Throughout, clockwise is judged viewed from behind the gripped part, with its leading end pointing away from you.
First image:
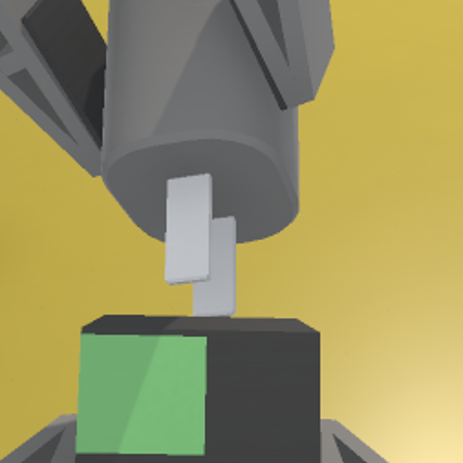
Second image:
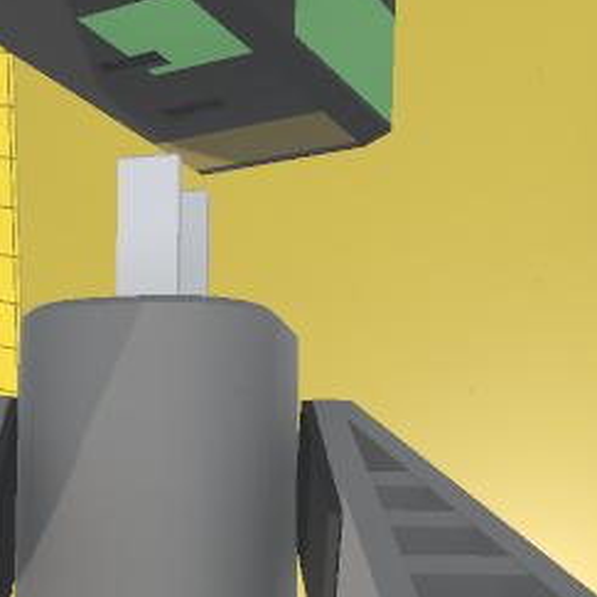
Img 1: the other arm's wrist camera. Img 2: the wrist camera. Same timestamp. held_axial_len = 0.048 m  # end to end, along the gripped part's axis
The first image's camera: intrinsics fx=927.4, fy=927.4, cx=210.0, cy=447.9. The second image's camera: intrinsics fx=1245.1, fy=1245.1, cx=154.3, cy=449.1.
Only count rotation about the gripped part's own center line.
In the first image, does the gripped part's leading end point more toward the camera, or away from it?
toward
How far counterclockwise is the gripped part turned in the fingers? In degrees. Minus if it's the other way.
15
